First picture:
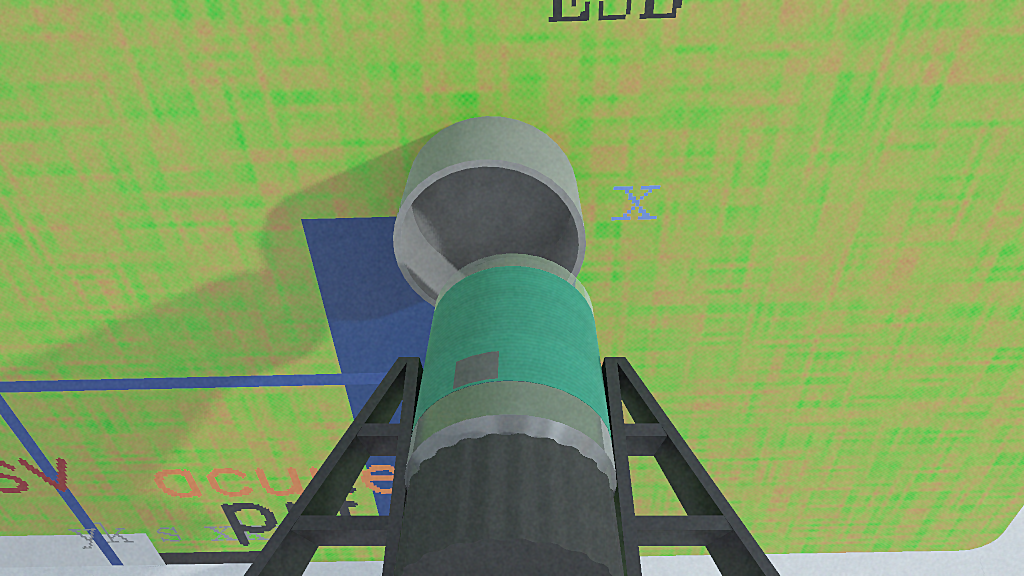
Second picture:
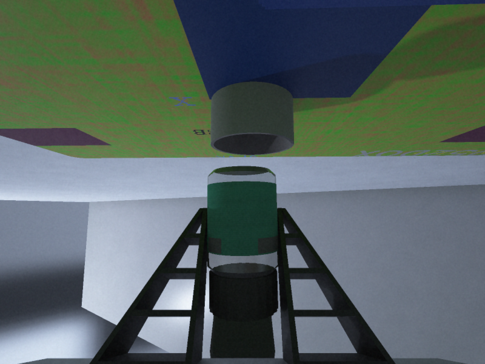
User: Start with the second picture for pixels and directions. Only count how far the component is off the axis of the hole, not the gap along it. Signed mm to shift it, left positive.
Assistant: -3.9 mm
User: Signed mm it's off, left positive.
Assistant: 3.9 mm
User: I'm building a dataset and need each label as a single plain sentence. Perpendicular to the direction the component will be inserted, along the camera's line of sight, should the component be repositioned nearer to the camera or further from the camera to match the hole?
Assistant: It should be repositioned further from the camera.
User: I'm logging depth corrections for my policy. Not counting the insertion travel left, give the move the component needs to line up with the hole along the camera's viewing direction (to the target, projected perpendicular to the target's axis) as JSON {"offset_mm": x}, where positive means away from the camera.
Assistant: {"offset_mm": 5.0}
